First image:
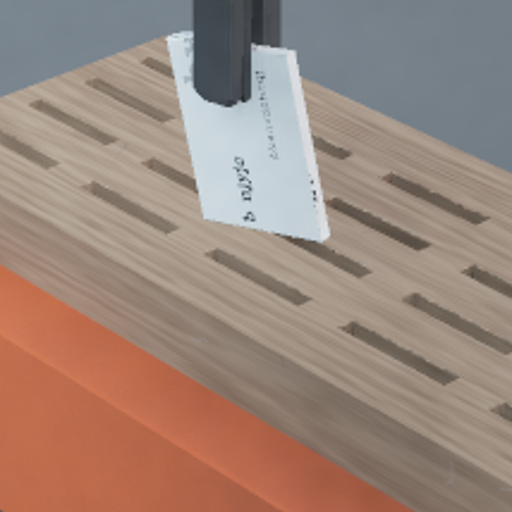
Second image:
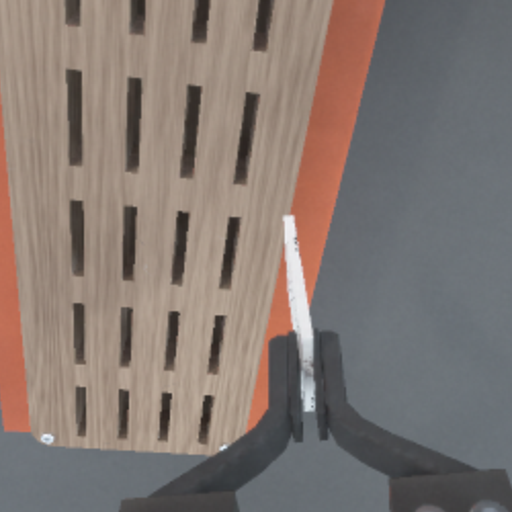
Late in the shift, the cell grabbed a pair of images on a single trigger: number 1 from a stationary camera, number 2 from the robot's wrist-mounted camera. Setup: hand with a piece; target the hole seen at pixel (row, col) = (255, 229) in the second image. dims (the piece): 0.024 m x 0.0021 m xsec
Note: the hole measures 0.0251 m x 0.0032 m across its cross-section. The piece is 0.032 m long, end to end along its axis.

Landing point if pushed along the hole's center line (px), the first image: [273, 342]
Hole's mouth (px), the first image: [256, 275]
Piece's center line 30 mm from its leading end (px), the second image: [307, 368]
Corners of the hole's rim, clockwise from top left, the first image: [202, 253], [217, 247], [313, 298], [298, 305]
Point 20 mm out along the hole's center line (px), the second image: [227, 308]
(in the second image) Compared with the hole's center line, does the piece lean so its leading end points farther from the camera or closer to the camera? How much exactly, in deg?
Closer, 7°
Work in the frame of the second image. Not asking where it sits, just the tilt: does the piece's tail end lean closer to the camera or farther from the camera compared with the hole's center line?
Farther
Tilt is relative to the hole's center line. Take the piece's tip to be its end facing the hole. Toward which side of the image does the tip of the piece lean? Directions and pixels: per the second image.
Left
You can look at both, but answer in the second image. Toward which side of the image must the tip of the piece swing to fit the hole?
Right
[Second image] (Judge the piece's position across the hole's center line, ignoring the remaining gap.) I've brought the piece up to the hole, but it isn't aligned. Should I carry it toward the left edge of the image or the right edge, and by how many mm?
The left edge, 15 mm
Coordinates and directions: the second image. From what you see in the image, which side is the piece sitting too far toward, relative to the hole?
The right
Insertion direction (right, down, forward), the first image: [0.05, 0.92, 0.40]
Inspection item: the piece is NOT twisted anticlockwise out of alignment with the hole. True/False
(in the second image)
False
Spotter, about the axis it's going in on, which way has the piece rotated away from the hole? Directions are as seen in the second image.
Counterclockwise
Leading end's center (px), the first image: [266, 228]
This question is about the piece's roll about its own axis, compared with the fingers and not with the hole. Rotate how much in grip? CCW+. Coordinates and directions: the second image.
+3°
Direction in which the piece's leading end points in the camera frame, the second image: [-0.10, -0.64, 0.76]
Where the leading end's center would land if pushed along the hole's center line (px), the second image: [286, 202]
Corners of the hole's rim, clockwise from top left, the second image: [228, 216], [241, 218], [230, 290], [218, 289]
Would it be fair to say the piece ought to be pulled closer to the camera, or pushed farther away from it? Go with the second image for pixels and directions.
pushed
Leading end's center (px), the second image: [290, 254]
